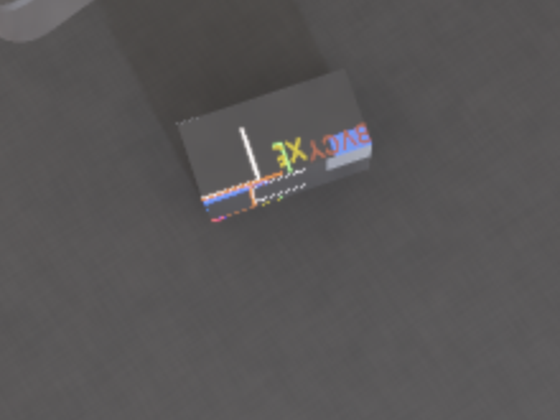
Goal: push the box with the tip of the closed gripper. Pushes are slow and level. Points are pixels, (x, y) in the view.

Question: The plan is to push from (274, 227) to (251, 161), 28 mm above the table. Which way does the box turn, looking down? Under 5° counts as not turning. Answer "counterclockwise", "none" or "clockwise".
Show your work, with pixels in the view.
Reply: In the view, it goes mostly up.
The center of mass is at (276, 147).
The push's line passes left of the center of mass.
Pushing up, left of the center of mass, turns it clockwise.
Answer: clockwise
